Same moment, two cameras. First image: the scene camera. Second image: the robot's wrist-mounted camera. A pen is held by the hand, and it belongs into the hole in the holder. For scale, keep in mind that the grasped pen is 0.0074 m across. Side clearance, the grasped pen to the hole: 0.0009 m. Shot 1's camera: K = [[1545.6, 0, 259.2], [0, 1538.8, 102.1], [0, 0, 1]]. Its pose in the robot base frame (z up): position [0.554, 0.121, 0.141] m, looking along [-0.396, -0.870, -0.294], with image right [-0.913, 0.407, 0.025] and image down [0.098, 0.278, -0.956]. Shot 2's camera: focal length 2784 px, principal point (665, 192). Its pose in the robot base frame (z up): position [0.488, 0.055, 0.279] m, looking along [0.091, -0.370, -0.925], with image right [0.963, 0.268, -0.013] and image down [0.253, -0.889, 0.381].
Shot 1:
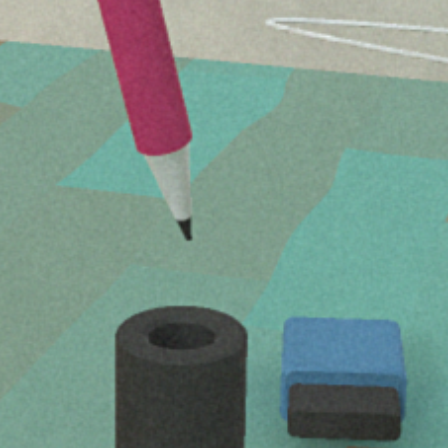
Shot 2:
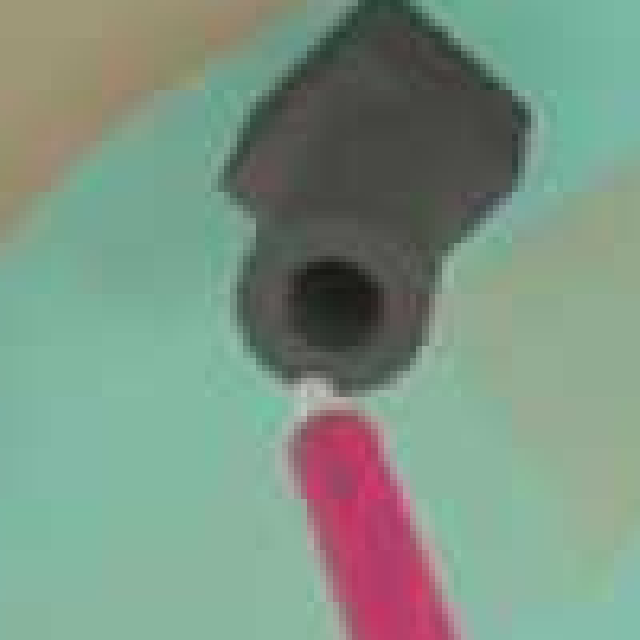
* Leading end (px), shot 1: (189, 239)
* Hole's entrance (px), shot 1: (181, 331)
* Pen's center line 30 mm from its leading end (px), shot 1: (138, 38)
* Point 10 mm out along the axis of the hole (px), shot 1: (182, 263)
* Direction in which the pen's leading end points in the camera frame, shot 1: [0.19, 0.87, 0.46]
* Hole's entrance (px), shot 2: (332, 309)
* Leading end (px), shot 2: (305, 369)
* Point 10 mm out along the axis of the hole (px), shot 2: (317, 358)
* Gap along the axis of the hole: 13 mm
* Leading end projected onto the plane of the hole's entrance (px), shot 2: (325, 303)
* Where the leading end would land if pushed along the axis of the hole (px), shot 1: (187, 332)
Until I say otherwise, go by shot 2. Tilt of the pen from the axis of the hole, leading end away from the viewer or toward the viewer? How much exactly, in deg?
Away, 5 degrees
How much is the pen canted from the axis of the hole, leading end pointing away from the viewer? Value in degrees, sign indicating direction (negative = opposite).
5
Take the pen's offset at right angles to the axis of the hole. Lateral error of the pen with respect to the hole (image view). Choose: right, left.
Left
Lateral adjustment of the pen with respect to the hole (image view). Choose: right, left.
Right
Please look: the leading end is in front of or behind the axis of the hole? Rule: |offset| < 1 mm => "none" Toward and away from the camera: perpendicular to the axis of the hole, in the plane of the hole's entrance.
none
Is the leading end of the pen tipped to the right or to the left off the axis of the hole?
Left
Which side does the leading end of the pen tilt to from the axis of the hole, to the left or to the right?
Left
